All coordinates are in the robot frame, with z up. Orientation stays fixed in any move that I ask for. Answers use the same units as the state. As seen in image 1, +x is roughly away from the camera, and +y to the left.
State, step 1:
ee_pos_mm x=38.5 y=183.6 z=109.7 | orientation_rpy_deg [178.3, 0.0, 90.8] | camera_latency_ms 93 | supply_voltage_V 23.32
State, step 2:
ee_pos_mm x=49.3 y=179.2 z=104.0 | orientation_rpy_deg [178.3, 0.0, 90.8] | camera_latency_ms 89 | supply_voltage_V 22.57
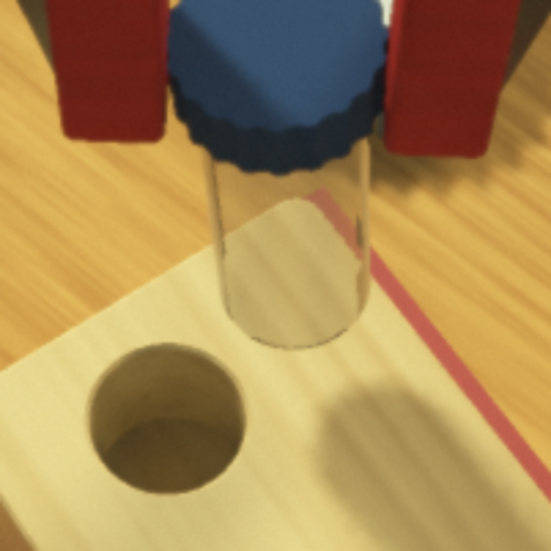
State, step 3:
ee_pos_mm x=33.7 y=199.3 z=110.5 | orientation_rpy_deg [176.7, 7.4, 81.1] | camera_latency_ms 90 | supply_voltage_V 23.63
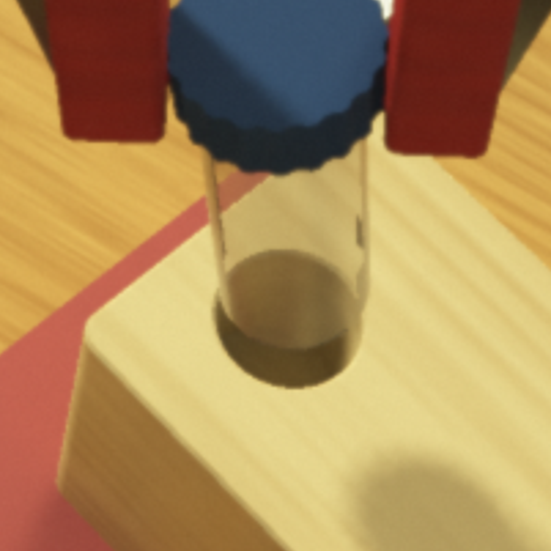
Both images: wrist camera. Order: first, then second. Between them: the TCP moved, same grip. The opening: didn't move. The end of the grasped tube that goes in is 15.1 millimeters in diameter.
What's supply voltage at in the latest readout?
23.63 V
